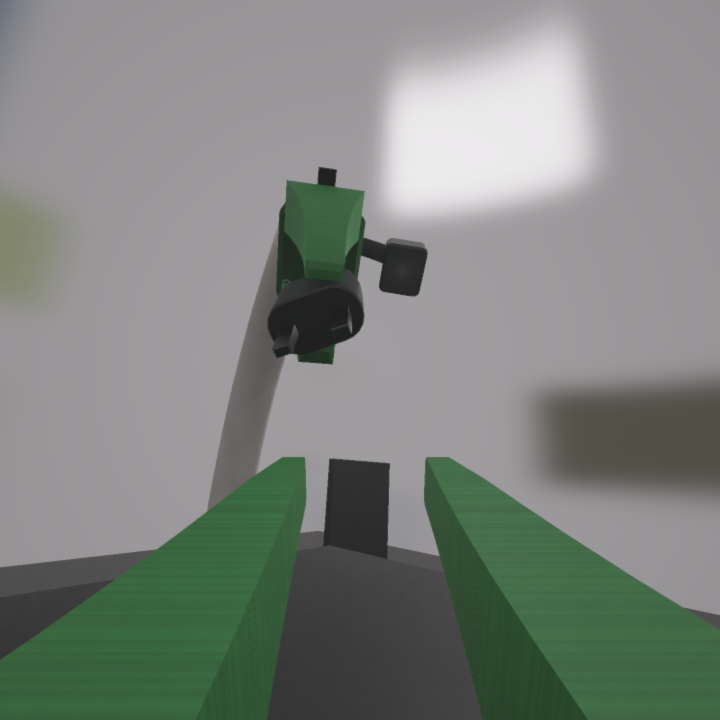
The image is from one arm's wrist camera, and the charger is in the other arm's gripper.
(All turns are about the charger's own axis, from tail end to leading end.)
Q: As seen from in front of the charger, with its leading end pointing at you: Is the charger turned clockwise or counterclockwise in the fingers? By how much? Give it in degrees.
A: Counterclockwise, 27 degrees
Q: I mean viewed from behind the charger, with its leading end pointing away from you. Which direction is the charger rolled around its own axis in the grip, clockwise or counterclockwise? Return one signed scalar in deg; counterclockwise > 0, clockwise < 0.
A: -27
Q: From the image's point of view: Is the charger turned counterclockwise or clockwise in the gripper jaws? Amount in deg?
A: Counterclockwise, 27 degrees
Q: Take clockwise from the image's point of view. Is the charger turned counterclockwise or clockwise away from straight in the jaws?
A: Counterclockwise
